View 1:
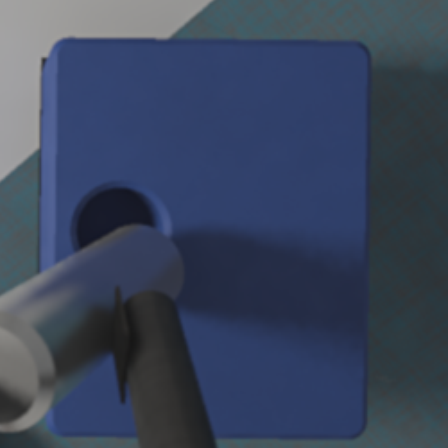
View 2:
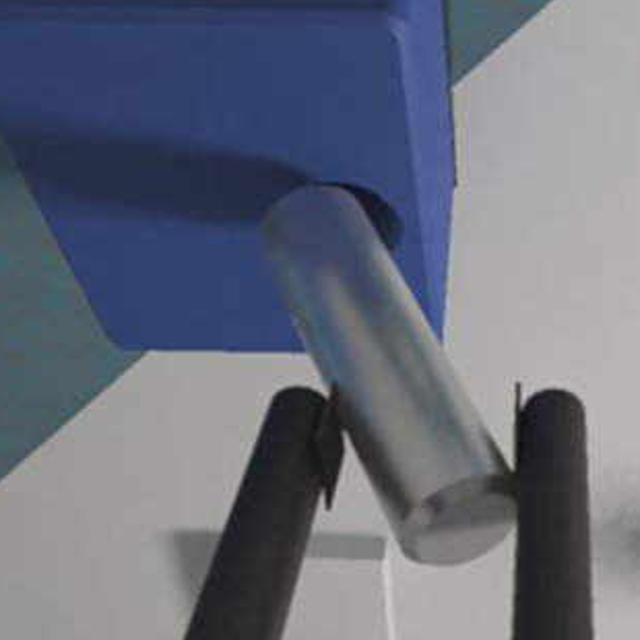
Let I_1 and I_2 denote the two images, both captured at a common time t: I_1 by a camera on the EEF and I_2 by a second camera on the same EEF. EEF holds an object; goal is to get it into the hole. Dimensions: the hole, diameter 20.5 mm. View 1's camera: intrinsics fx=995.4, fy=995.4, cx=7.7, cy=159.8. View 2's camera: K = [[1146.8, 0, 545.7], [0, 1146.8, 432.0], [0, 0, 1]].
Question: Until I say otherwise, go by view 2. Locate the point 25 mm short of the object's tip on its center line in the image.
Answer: (353, 311)

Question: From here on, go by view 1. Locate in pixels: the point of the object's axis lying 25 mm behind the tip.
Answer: (104, 294)

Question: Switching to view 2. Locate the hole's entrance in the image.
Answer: (341, 224)

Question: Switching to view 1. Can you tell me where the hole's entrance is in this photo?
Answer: (120, 231)

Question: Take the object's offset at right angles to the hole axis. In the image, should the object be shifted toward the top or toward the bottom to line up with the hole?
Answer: Toward the top

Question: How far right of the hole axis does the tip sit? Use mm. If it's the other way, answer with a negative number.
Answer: 4.2

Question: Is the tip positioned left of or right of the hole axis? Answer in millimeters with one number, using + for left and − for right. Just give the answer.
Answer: -4.2

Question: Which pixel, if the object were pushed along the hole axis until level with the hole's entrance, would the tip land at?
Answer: (138, 263)

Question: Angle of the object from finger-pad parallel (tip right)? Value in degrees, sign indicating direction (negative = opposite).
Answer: 26

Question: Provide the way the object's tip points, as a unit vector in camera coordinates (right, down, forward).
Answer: [0.44, -0.13, 0.89]

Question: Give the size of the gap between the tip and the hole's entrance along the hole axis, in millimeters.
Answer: 6.9

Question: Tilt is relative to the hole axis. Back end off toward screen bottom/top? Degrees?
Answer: Toward screen bottom, 7°

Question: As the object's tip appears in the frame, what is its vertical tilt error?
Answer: Tip tilted up

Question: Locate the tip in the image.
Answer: (142, 267)

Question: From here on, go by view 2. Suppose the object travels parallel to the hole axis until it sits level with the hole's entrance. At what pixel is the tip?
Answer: (313, 197)

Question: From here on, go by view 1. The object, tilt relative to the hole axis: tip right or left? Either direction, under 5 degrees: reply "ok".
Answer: Right

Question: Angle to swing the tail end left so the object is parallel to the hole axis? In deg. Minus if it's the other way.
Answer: -26

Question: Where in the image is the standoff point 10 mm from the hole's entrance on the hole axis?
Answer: (125, 234)

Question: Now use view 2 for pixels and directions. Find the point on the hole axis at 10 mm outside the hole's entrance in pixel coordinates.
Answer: (336, 265)

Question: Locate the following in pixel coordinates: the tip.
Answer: (309, 225)

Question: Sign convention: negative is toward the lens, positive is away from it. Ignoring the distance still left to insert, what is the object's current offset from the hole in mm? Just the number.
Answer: -6.3

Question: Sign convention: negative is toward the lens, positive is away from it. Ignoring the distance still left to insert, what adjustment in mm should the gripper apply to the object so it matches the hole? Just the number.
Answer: 6.3
